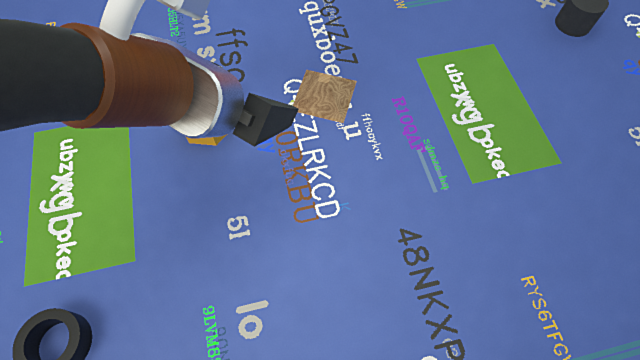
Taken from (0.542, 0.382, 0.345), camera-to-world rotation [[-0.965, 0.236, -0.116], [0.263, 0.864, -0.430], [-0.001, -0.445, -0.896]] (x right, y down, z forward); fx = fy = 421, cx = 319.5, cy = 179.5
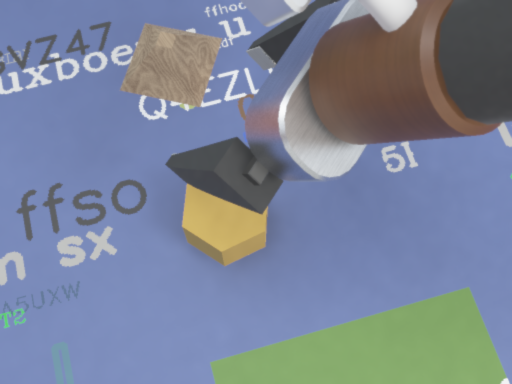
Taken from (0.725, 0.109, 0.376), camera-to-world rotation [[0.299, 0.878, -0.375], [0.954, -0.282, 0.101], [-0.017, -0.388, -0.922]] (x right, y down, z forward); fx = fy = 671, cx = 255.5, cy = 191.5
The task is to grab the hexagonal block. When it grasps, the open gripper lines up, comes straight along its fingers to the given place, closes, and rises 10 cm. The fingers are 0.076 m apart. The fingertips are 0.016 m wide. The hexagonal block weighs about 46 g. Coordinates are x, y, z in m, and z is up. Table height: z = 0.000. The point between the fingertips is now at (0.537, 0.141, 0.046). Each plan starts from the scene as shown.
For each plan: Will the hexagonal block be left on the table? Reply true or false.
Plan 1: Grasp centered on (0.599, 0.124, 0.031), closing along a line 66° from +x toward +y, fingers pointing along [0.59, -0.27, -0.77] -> false
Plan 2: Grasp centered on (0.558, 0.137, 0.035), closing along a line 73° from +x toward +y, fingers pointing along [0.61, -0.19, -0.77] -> true
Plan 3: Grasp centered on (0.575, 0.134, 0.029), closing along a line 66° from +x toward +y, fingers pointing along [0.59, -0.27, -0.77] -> true
